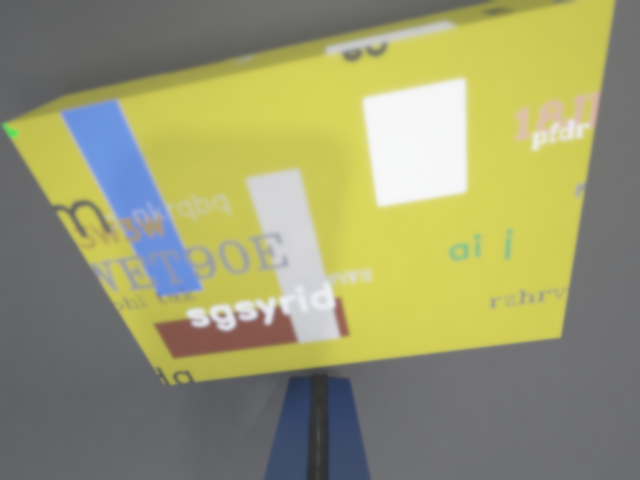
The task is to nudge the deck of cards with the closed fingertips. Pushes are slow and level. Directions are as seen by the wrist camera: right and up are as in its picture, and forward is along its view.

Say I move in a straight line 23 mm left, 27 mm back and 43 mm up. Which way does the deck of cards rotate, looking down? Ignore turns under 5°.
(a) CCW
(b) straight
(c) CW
c

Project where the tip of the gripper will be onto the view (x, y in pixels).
[202, 223]
